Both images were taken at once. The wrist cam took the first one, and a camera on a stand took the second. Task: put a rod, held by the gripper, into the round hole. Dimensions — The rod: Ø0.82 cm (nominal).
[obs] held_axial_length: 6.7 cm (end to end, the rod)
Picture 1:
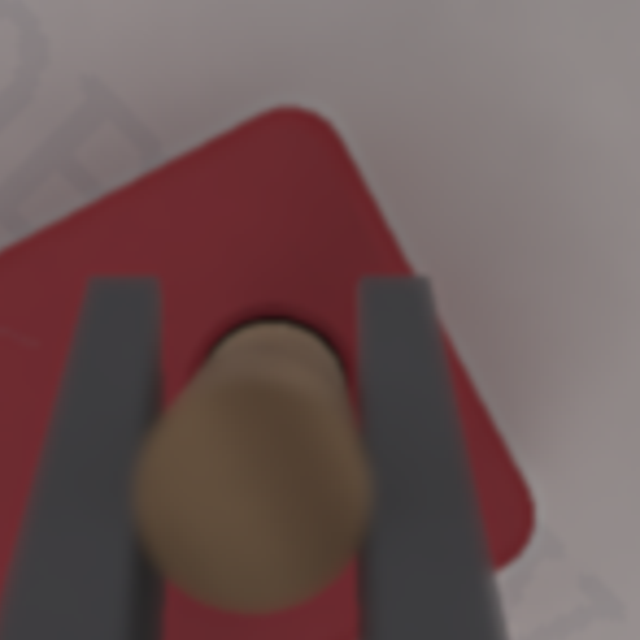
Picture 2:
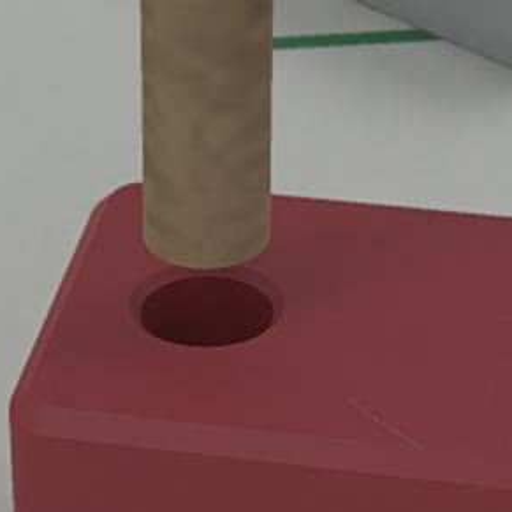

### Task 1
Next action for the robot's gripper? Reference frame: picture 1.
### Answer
It's lined up and straight, so slide it straight in.
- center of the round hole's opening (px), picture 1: (273, 390)
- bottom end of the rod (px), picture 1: (272, 395)
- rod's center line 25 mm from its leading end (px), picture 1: (267, 422)
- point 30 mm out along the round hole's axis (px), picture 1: (267, 421)
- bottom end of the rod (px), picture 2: (206, 234)
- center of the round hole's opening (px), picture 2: (206, 303)
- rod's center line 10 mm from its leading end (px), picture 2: (206, 98)
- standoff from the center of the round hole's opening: 5.3 mm
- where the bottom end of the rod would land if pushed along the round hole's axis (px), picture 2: (206, 303)
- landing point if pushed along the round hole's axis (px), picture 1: (273, 391)
